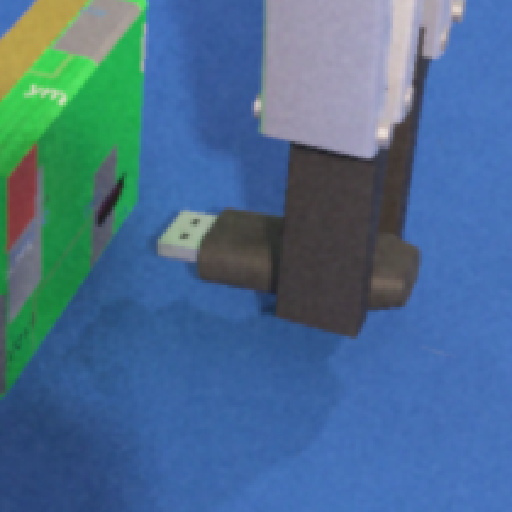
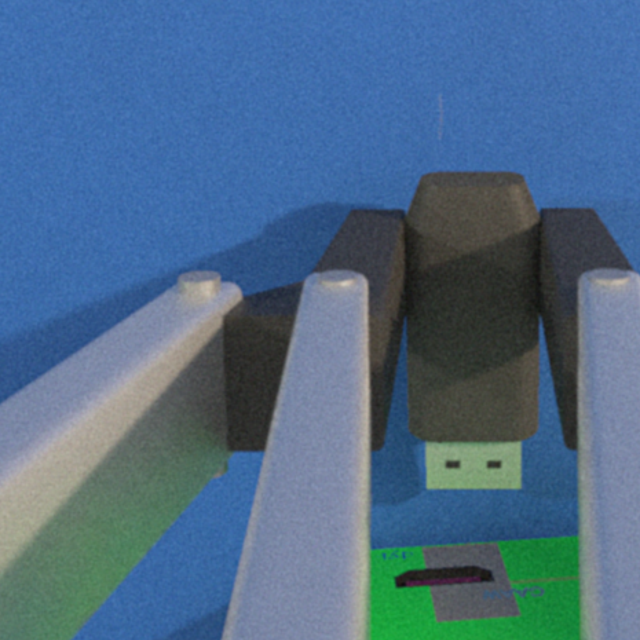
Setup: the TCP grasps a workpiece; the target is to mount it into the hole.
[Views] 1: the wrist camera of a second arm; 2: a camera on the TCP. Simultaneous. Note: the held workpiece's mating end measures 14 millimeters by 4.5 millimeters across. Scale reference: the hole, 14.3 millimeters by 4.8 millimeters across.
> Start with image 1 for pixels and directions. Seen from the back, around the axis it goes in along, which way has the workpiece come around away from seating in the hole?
Clockwise

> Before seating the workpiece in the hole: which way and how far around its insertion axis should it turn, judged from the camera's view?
counterclockwise 7°

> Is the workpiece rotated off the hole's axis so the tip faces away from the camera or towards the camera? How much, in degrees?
away, 4°

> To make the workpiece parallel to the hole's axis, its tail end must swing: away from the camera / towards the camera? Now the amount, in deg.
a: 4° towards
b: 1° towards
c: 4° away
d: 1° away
c

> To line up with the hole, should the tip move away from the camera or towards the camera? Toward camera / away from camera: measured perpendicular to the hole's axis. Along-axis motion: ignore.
away

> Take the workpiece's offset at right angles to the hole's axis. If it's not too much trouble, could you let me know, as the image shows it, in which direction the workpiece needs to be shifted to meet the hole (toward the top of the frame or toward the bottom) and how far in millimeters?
Toward the top of the frame, 3.2 mm

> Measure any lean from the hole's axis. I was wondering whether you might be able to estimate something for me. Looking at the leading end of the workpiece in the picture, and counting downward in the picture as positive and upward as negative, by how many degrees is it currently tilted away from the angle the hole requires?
+6°

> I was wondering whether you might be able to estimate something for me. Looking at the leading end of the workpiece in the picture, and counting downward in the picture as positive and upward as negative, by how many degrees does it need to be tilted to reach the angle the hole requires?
-6°
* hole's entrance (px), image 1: (110,202)
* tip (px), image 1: (169,235)
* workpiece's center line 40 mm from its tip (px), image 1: (369,270)
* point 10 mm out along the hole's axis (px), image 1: (156,215)
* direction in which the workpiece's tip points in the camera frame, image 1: [-0.91, -0.10, 0.40]
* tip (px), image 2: (473,482)
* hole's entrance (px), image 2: (443,576)
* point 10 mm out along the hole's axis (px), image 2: (442,513)
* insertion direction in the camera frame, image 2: [0.01, 0.99, 0.14]
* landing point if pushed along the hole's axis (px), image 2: (474,573)
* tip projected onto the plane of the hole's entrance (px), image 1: (101,216)

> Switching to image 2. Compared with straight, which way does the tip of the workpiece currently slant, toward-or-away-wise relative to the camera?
Away from the camera

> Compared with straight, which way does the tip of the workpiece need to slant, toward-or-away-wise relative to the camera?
Toward the camera

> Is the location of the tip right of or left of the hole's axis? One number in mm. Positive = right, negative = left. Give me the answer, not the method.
4.7

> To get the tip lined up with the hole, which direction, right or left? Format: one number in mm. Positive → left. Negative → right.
4.7

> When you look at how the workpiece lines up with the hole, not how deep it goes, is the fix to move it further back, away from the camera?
No

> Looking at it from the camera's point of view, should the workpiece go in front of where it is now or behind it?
front
